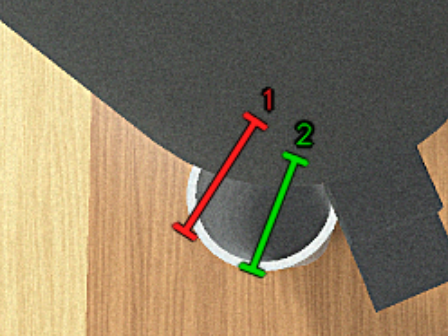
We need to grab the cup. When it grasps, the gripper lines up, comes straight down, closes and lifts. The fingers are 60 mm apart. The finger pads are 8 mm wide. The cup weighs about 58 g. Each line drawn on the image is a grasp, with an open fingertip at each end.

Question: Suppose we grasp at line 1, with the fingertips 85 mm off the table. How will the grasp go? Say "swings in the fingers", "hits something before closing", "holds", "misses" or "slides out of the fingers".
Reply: slides out of the fingers
